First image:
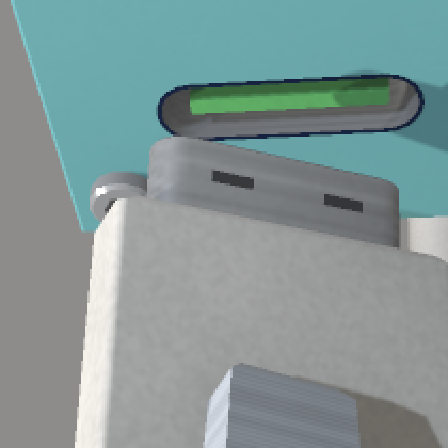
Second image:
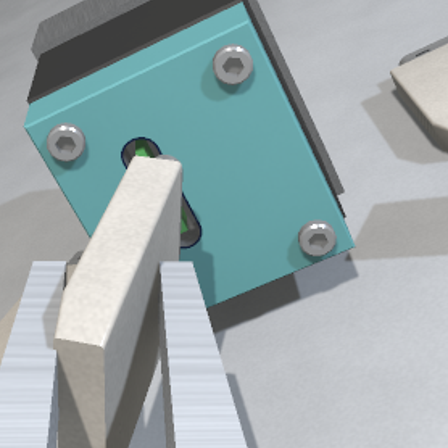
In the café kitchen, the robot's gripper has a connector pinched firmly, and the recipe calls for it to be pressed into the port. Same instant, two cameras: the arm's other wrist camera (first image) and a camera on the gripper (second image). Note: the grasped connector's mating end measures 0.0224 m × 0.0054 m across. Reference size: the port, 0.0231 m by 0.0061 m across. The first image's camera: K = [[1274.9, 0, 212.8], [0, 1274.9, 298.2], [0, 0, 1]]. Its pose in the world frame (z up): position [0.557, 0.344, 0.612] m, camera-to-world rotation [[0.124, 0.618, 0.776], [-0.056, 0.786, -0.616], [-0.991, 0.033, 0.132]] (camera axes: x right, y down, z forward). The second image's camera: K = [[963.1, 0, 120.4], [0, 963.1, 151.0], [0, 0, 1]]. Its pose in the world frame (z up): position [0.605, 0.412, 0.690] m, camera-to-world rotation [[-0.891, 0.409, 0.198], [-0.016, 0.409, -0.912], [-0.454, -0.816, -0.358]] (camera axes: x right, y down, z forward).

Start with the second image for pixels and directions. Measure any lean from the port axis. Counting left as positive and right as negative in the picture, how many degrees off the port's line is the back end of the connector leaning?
15°
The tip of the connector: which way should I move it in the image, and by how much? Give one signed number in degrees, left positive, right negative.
15°
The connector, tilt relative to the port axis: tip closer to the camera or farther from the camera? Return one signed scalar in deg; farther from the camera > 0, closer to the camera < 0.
-5
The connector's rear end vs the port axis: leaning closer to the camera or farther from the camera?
farther
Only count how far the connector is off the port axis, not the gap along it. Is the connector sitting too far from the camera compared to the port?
No
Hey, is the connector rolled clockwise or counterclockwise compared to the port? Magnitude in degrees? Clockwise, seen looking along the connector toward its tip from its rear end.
clockwise, 28 deg
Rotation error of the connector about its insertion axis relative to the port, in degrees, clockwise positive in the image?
+28
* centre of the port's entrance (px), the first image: (288, 108)
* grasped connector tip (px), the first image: (277, 170)
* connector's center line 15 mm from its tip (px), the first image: (272, 335)
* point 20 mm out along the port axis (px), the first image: (284, 281)
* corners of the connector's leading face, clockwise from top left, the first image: (163, 128), (408, 182), (380, 208), (144, 158)
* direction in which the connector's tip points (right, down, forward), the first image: [0.05, -0.92, 0.38]
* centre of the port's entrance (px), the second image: (162, 194)
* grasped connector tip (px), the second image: (165, 211)
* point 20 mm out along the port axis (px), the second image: (165, 251)
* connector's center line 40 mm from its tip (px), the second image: (99, 370)
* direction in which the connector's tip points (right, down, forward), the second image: [0.26, -0.48, 0.84]
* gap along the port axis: 8 mm
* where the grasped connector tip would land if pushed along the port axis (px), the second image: (164, 189)
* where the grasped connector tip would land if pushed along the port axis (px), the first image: (279, 102)
